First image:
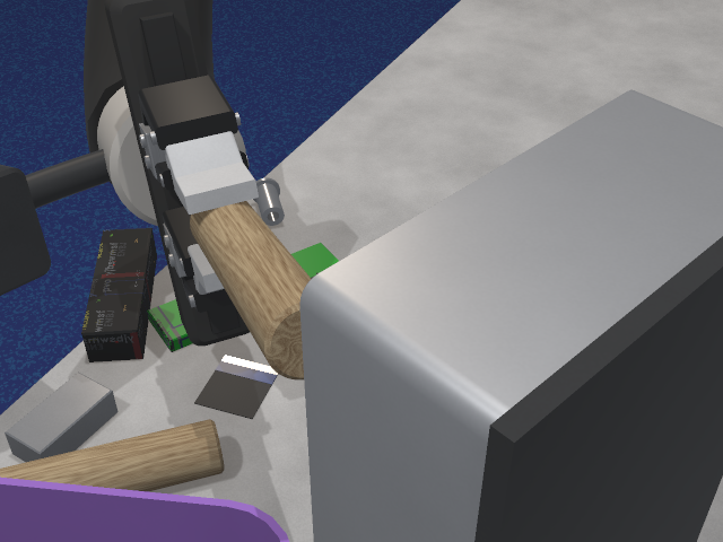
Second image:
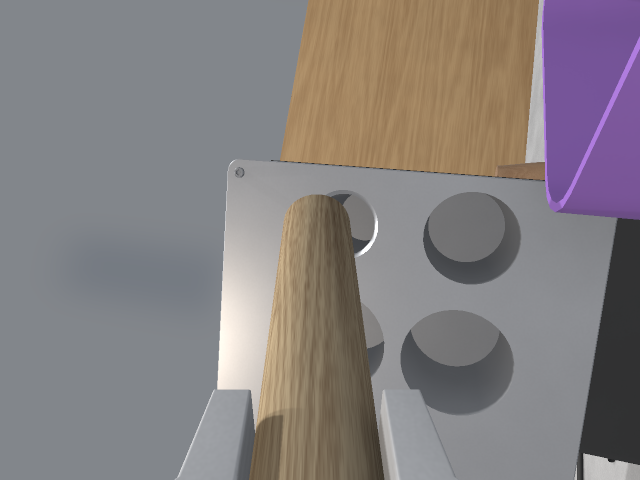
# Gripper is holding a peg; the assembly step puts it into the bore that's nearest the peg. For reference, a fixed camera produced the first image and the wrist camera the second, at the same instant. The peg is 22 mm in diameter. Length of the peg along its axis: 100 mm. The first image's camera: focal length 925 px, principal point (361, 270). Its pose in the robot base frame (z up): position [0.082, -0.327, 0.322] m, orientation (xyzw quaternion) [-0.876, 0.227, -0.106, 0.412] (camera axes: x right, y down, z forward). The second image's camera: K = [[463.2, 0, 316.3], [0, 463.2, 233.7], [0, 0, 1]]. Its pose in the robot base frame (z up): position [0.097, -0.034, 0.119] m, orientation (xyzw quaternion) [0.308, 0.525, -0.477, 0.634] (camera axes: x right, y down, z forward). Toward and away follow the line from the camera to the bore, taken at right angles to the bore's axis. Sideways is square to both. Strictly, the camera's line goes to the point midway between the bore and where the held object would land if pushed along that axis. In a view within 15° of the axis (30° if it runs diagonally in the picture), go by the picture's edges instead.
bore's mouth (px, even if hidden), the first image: (375, 397)
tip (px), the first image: (307, 343)
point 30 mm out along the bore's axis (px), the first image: (295, 335)
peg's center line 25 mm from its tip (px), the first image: (280, 304)
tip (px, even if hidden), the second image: (316, 222)
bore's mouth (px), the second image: (343, 225)
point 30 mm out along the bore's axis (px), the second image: (322, 233)
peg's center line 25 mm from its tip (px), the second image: (316, 263)
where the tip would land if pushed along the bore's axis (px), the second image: (332, 217)
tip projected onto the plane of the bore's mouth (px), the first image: (368, 390)
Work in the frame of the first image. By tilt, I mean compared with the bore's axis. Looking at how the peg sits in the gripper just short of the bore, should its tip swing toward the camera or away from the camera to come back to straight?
Its tip should swing 26° away from the camera.
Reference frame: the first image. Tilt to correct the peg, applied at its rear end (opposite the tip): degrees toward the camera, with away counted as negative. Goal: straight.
26°
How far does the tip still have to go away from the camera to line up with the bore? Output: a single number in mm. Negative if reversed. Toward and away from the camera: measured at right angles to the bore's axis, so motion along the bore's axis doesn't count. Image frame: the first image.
5.0
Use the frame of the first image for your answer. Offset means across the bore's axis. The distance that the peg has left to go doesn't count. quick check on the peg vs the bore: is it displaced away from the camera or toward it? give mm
toward the camera, 5.0 mm
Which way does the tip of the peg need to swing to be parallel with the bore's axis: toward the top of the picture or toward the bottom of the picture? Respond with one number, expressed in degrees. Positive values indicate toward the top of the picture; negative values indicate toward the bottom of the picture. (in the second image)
-23
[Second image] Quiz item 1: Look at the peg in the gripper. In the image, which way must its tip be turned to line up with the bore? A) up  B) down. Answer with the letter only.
B
